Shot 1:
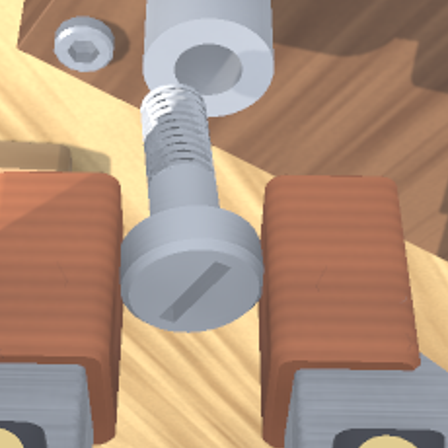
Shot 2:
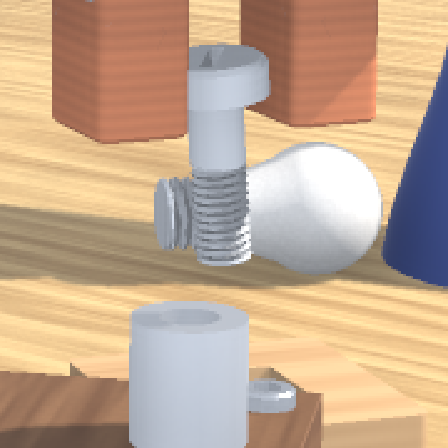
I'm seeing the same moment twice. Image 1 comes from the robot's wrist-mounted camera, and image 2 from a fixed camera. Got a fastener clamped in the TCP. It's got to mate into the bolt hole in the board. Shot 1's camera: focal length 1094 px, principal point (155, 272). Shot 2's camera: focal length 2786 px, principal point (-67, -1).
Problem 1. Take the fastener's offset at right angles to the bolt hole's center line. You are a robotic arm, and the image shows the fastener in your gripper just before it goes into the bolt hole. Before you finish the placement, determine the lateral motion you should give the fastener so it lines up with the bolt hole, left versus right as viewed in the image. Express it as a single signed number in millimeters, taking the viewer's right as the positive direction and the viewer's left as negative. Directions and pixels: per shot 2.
-3.5 mm
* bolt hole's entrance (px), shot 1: (208, 70)
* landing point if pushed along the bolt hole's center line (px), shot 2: (223, 316)
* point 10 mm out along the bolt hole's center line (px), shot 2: (190, 223)
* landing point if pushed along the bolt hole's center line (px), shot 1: (174, 58)
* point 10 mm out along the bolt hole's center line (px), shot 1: (207, 146)
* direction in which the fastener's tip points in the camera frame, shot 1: [-0.07, -0.77, 0.64]
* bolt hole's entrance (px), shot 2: (189, 316)
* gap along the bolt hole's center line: 6.4 mm

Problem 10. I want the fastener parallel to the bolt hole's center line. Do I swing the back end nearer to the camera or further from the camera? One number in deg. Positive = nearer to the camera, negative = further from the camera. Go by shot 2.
-5

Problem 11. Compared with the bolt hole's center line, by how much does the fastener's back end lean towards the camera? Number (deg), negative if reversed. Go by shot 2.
5
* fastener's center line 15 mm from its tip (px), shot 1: (186, 229)
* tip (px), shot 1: (172, 106)
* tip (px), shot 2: (223, 257)

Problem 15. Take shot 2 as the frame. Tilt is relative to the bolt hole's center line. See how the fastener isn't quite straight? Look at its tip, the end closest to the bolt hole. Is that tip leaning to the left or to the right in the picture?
Right

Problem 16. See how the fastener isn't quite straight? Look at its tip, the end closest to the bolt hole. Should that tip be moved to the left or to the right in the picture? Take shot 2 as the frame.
Left
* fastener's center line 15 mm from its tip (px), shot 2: (215, 119)

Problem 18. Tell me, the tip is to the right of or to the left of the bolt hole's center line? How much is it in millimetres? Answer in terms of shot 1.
left, 3.2 mm

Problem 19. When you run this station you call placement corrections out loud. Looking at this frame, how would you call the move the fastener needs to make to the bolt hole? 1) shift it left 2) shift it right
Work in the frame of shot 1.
2
